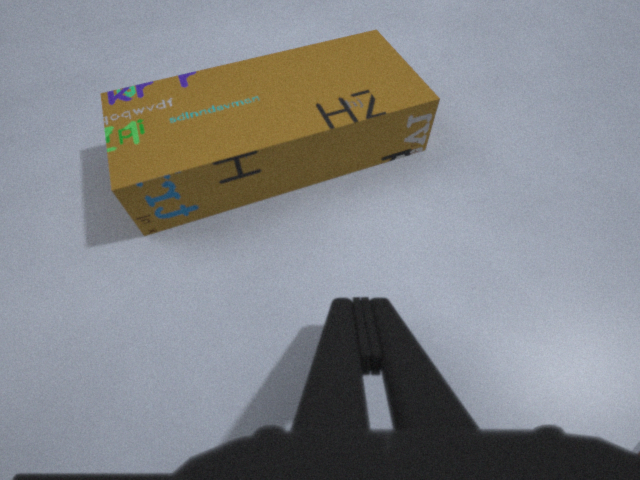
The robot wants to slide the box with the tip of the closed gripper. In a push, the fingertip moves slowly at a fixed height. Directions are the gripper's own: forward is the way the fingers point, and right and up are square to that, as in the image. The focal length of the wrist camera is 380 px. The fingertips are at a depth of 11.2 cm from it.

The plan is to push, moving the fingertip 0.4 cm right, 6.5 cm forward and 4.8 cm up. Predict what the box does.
It slides, and turns counterclockwise by about 15° (seen from above).
